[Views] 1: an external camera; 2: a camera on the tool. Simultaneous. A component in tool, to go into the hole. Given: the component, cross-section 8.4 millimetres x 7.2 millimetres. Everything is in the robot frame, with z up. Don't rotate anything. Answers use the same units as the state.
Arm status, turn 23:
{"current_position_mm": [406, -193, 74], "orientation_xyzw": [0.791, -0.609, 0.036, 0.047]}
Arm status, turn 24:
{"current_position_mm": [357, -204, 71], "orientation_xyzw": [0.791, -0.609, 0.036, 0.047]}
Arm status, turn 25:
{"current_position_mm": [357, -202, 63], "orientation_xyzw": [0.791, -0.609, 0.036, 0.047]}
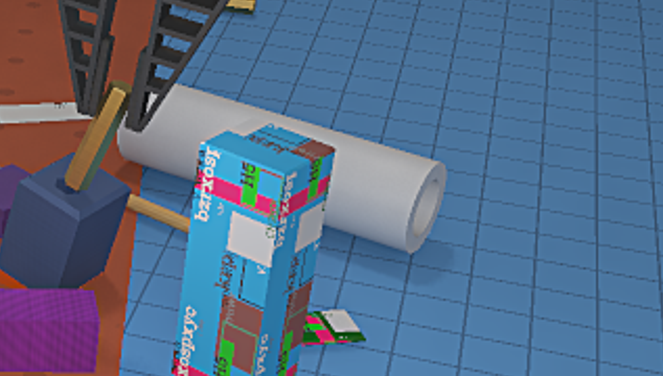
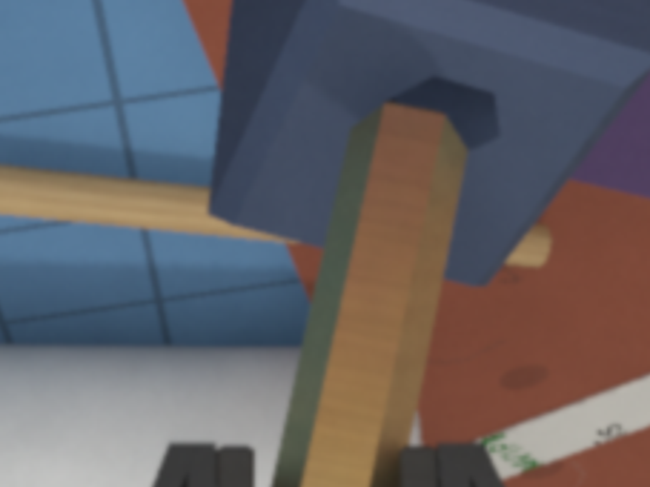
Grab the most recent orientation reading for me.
[0.791, -0.609, 0.036, 0.047]
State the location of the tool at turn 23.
[406, -193, 74]
